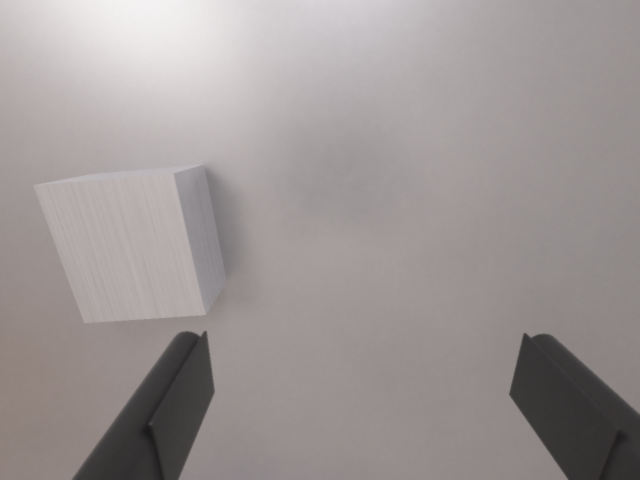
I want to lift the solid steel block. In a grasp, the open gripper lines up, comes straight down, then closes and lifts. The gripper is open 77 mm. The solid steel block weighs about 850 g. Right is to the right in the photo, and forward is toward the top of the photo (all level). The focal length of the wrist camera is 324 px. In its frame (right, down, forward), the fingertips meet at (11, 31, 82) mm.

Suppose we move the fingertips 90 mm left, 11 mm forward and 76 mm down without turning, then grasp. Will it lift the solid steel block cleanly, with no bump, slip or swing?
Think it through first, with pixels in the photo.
Open fingertips: (70, 232) and (234, 232)
Their height above the table: 12 mm
Way in: clear.
The fingers overlap it by 21 mm from their tips.
Width at the pads: 55 mm
Once gripped, the pads press on it head-on.
Weight: about 850 g
Center of mass: (145, 241), 3 mm horizontally from the middle of where it's gripped
The pads can hold that.
Answer: Yes.

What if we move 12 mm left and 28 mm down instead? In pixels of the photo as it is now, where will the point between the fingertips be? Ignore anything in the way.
(317, 305)

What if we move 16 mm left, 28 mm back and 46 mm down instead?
(309, 343)
